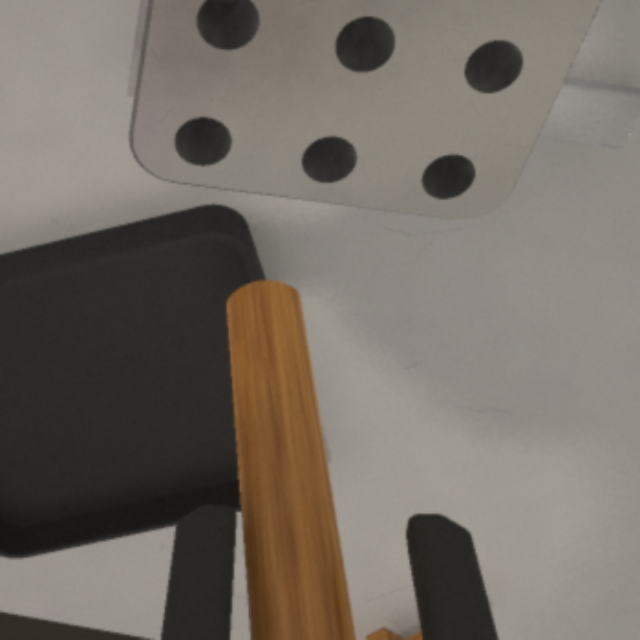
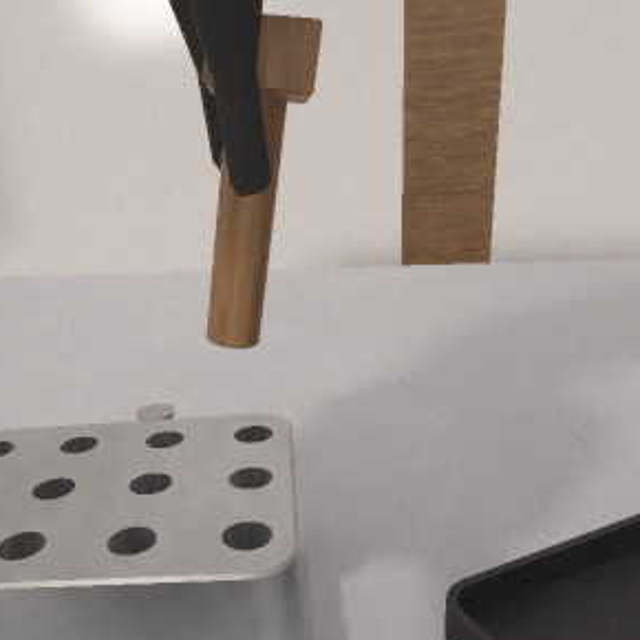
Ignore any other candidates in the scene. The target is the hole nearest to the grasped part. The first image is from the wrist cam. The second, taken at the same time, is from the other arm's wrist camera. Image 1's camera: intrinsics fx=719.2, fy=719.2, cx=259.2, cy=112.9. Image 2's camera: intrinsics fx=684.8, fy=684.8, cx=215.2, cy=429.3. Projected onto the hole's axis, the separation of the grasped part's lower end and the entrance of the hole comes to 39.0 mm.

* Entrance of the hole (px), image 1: [203, 142]
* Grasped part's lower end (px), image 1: [263, 299]
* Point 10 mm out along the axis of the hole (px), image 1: [203, 172]
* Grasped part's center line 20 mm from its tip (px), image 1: [280, 443]
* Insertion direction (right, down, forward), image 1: [-0.07, -0.50, 0.87]
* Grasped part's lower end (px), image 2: [232, 342]
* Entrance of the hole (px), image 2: [247, 535]
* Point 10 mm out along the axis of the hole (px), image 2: [242, 493]
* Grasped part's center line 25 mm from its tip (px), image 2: [246, 207]
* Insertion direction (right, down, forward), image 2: [0.10, 0.90, 0.42]
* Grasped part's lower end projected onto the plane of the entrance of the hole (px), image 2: [248, 513]
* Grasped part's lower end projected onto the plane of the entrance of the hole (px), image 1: [247, 148]
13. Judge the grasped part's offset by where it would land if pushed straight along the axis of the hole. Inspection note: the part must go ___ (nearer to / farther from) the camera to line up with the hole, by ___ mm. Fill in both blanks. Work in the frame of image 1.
Nearer to, 2.1 mm
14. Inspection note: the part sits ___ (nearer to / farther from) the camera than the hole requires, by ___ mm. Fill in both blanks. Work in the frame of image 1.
Farther from, 2.1 mm
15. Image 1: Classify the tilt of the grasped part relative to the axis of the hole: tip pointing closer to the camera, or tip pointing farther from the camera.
Closer
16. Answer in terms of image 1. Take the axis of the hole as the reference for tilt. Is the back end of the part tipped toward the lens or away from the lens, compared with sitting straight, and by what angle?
Away from the lens, 11.5°
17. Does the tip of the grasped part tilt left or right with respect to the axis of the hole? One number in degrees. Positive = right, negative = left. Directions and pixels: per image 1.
-1.2
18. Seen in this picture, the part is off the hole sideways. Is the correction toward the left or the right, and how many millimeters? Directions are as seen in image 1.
Toward the left, 8.1 mm
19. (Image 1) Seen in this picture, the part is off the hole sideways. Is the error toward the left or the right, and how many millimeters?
Toward the right, 8.1 mm
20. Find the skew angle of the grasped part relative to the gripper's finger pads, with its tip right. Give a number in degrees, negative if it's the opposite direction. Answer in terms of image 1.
-7.2
